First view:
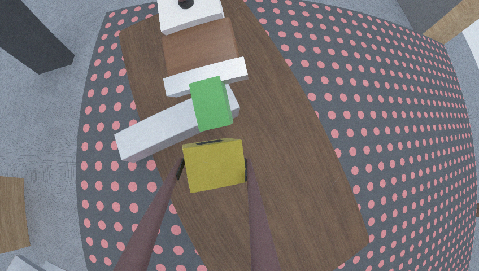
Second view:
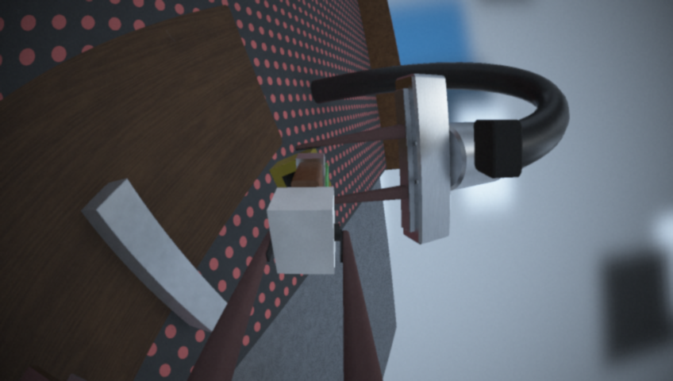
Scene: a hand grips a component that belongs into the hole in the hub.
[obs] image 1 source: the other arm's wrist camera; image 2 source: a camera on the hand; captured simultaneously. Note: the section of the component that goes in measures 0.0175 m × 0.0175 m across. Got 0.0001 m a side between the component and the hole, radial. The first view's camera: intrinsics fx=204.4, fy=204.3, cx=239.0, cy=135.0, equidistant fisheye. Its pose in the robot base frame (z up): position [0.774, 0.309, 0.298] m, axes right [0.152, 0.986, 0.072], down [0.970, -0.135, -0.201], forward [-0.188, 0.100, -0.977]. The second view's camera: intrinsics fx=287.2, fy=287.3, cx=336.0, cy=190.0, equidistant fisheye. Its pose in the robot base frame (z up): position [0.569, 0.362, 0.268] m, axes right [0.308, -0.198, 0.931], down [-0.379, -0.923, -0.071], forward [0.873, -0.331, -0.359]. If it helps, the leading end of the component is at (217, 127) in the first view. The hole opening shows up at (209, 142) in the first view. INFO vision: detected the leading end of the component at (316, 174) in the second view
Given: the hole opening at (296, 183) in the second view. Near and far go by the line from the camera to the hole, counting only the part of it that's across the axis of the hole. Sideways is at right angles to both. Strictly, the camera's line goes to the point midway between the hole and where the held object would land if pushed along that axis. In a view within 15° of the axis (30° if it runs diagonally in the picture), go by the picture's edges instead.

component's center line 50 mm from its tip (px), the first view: (199, 45)
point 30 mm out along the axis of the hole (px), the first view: (203, 97)
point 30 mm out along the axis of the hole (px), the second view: (288, 197)
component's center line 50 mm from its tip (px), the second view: (309, 208)
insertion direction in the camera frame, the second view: [0.06, -0.35, 0.94]
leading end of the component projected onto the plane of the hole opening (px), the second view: (317, 170)
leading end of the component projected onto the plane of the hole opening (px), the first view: (219, 143)
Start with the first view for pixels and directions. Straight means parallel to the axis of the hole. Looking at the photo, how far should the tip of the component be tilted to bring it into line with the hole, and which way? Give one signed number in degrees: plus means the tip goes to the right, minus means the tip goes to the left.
-5°
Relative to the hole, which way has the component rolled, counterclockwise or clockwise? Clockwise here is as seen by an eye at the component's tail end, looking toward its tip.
clockwise
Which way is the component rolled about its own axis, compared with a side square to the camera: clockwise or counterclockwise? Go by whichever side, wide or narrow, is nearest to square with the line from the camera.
clockwise
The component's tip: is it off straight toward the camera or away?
Away, by 2°.
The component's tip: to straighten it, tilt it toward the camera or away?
Toward, by 2°.
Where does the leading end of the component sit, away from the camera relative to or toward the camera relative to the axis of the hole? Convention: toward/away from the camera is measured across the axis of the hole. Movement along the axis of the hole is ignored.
toward
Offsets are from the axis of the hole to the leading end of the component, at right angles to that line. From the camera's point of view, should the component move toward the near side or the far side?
Toward the far side.
